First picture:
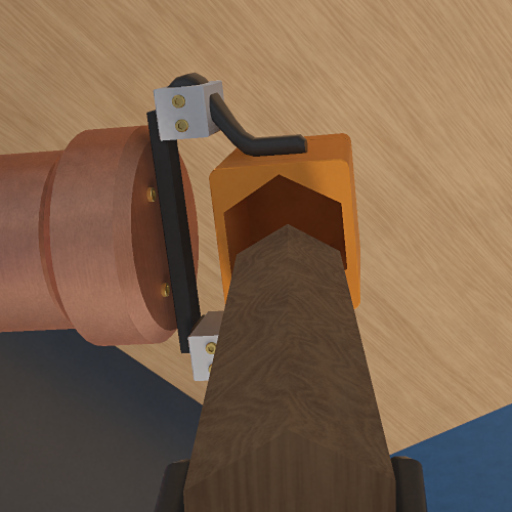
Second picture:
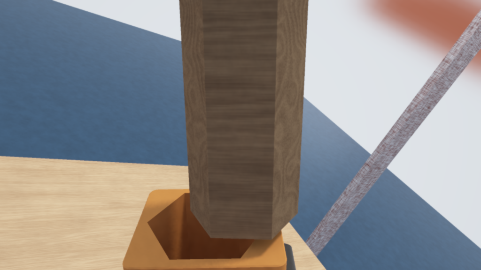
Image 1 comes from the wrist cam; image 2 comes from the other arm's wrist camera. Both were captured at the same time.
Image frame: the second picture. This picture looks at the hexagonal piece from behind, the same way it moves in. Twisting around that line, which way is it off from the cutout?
Clockwise.
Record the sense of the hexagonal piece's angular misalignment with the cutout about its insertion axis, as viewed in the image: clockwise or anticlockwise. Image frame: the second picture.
clockwise
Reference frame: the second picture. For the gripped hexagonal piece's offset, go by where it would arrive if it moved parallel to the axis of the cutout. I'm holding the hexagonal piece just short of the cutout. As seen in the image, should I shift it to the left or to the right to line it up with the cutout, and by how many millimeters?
To the left, 13 mm
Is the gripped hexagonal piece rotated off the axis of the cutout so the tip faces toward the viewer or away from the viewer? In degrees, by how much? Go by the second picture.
5° toward
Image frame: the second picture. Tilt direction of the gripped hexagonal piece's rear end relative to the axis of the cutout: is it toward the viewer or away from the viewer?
Away
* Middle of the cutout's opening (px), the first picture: (285, 240)
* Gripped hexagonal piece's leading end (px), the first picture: (289, 281)
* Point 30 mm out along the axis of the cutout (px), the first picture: (276, 267)
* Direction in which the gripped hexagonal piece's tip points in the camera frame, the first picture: [-0.08, -0.22, 0.97]
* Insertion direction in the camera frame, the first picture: [0.01, -0.23, 0.97]
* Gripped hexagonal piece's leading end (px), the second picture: (243, 211)
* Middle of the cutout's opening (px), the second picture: (208, 221)
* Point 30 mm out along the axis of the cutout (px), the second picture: (205, 146)
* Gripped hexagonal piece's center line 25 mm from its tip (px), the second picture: (243, 146)
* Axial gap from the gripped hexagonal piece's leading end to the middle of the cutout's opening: 4 mm
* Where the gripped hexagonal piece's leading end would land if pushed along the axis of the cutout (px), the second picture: (243, 220)
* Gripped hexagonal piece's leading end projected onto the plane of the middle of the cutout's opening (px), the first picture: (290, 277)
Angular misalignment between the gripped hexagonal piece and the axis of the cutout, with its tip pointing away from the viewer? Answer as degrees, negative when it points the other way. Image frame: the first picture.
2
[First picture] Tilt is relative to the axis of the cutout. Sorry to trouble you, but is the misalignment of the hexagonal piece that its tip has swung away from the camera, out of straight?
Yes
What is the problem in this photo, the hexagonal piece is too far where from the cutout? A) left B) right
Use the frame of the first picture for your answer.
B
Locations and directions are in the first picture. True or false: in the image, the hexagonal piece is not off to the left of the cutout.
True
